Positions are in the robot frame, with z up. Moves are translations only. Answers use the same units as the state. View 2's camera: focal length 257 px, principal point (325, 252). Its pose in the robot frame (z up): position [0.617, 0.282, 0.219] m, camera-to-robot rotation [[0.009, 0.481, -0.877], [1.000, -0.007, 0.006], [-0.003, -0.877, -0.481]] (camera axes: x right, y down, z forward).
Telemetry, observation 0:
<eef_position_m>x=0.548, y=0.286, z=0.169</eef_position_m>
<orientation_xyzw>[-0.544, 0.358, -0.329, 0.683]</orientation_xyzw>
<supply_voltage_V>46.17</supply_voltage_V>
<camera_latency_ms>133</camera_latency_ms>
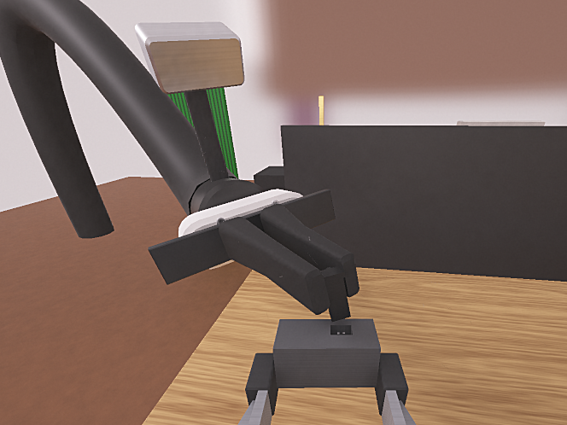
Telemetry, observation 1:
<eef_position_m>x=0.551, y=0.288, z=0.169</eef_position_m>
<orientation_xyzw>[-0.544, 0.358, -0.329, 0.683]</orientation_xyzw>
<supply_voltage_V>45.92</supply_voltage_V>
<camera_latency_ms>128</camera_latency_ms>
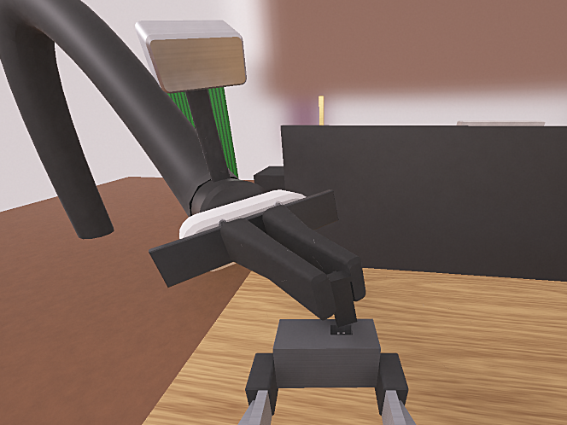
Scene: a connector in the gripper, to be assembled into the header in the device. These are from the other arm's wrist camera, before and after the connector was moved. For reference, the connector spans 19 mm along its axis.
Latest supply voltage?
45.92 V
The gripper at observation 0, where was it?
x=0.548, y=0.286, z=0.169
